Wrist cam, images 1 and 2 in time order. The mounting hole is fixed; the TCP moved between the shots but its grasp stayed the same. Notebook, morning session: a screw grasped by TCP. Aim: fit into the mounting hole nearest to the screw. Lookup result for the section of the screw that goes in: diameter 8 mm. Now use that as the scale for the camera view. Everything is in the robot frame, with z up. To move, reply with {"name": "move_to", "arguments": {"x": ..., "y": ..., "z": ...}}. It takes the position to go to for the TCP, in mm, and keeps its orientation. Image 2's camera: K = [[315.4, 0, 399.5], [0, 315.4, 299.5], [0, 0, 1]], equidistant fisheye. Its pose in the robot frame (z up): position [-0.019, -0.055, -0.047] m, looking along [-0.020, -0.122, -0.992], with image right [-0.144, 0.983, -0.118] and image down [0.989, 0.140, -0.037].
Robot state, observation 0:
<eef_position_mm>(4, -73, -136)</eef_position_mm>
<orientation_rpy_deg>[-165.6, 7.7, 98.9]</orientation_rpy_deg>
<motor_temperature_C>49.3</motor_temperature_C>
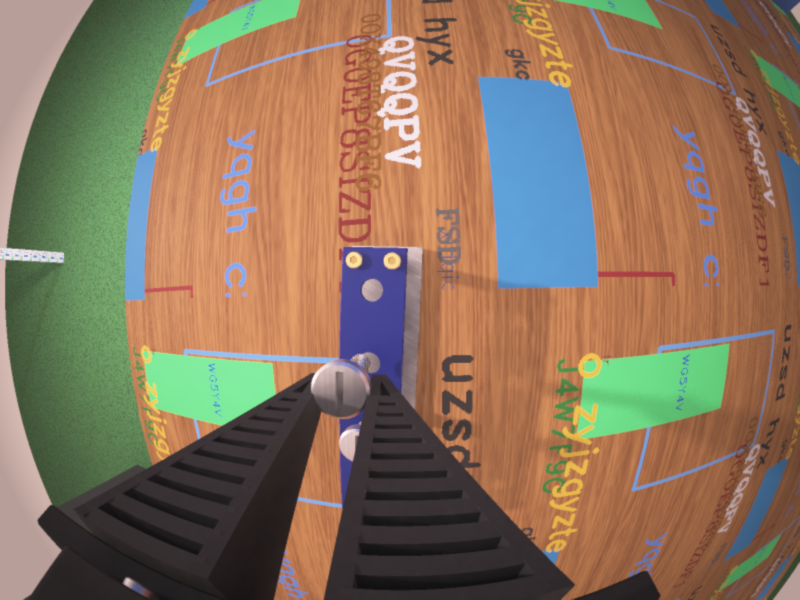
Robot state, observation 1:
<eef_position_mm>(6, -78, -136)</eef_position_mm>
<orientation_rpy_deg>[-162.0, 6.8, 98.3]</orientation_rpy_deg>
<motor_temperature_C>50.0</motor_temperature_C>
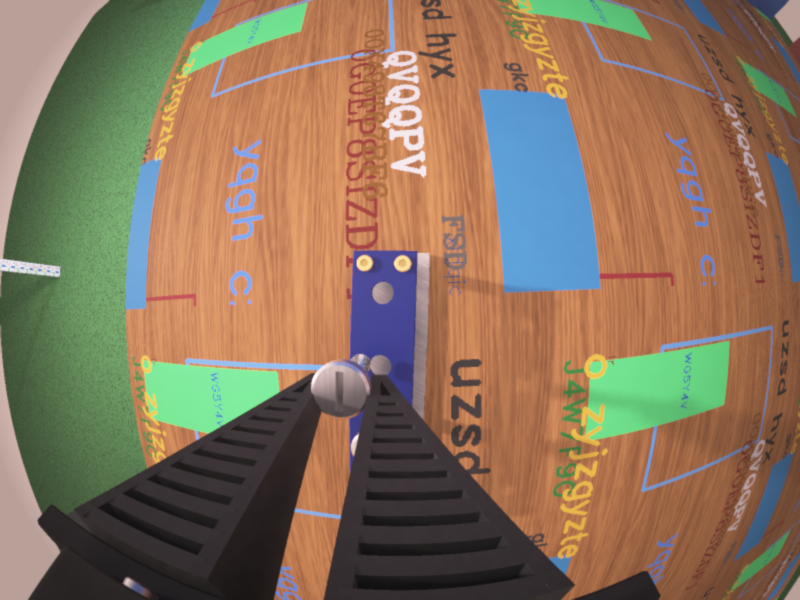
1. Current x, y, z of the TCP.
(6, -78, -136)

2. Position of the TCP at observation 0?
(4, -73, -136)

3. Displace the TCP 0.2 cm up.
{"name": "move_to", "arguments": {"x": 6, "y": -78, "z": -134}}
